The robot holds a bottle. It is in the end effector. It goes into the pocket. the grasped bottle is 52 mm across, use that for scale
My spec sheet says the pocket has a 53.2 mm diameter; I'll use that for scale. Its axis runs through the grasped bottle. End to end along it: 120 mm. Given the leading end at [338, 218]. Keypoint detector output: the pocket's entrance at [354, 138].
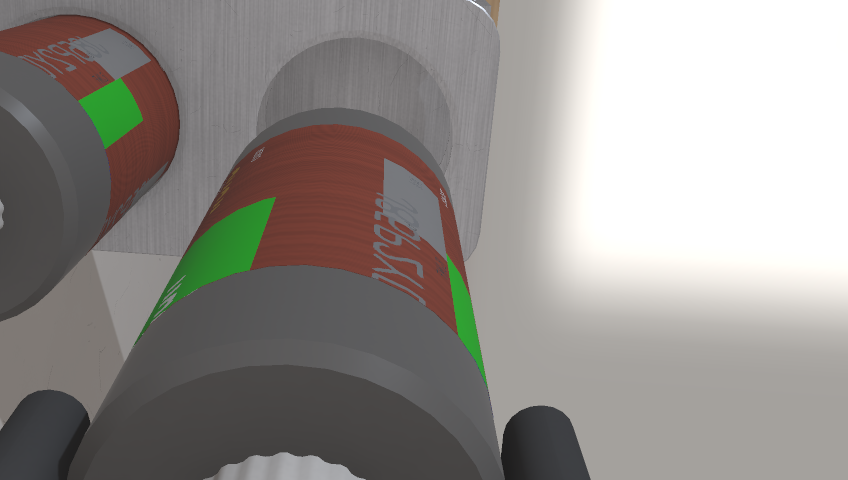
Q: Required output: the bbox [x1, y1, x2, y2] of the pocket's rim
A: [256, 38, 452, 230]
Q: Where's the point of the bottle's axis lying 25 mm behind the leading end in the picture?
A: [331, 262]
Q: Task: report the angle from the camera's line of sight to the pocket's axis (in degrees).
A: 14
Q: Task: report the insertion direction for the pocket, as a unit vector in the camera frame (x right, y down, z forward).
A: [-0.01, -0.34, 0.94]
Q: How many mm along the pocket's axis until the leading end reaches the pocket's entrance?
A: Hard to tell when looking along the axis: probably 32 to 57 mm. A side view would help.
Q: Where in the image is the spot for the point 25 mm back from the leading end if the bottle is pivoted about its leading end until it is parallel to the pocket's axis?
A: [329, 257]
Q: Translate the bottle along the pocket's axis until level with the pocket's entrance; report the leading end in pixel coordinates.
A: [350, 166]
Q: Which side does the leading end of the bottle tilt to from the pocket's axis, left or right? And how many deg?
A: 1° left
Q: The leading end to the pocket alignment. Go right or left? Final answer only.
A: Right
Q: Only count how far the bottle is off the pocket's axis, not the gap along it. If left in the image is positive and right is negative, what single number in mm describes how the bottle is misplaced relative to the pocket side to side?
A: +1.3 mm
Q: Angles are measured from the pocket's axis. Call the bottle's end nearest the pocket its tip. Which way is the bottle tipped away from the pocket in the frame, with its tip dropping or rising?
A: rising
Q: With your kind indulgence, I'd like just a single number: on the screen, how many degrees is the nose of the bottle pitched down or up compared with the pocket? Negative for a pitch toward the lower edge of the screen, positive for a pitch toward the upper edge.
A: +2°
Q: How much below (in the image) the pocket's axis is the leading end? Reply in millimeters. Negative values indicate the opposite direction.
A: 8.0
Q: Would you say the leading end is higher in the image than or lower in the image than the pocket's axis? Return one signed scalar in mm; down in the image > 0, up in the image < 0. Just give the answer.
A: 8.0
